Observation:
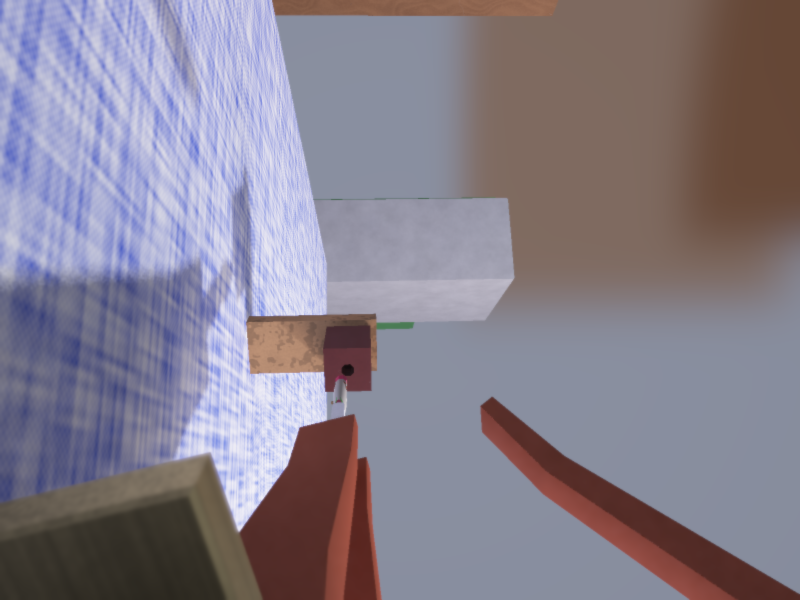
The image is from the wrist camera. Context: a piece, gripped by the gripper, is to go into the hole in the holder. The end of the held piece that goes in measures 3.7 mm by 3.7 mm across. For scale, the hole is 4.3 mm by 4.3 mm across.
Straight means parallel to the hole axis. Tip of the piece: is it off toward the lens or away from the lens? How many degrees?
Toward the lens, 4°

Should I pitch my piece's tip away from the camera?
Yes.

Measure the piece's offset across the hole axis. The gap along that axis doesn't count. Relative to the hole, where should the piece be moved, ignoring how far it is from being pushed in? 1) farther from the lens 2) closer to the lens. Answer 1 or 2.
2

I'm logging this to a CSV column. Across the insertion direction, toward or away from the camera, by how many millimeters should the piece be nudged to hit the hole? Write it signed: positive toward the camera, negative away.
2.3

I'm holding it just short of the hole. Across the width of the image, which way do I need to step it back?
To the right.

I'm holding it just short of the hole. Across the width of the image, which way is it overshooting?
To the left.
